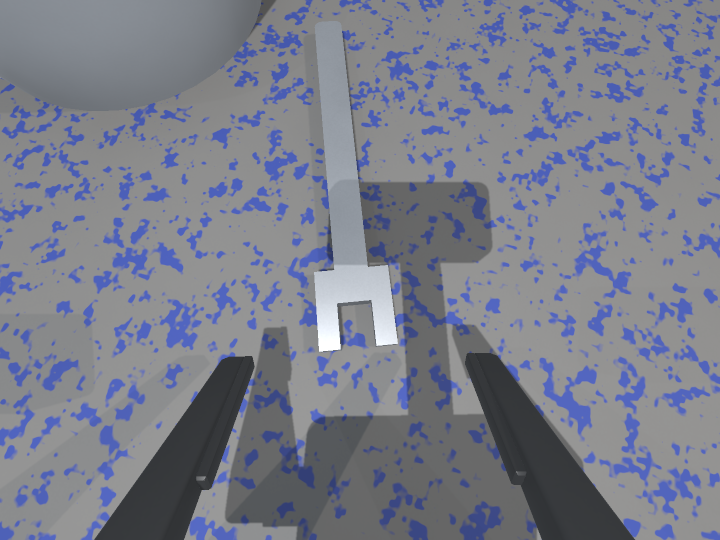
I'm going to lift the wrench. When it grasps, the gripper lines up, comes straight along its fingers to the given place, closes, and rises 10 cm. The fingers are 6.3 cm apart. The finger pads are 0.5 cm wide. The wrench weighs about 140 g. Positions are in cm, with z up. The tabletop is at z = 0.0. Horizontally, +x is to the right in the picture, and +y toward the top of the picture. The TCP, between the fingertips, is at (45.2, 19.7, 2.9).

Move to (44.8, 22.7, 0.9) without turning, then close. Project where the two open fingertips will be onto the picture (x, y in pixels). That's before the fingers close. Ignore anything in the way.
(266, 280) and (431, 278)

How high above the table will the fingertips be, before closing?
0.9 cm

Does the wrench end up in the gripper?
No

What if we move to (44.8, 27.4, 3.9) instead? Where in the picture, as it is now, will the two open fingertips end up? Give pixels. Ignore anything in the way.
(251, 118) and (441, 116)

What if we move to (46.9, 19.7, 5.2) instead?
(296, 359) and (568, 355)

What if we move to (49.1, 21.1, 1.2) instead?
(379, 320) and (554, 318)
